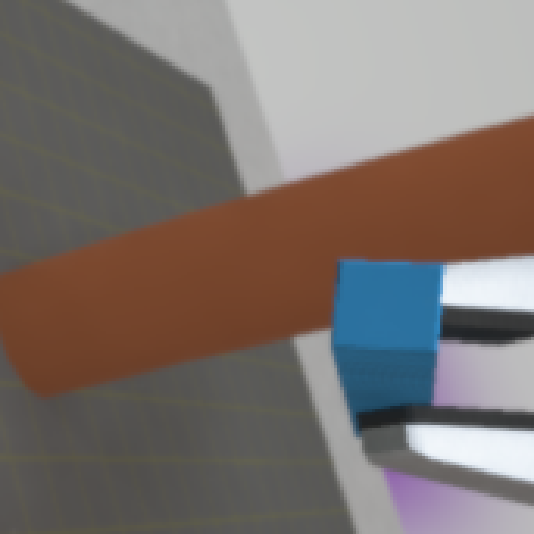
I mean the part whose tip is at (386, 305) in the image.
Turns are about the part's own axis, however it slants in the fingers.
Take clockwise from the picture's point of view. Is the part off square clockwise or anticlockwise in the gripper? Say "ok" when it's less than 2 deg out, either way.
clockwise

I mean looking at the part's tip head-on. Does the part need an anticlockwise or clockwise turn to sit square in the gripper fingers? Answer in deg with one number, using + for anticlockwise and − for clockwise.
10.2

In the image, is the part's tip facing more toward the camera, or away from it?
toward

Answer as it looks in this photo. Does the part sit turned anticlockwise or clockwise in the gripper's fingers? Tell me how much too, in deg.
clockwise, 10.2 deg
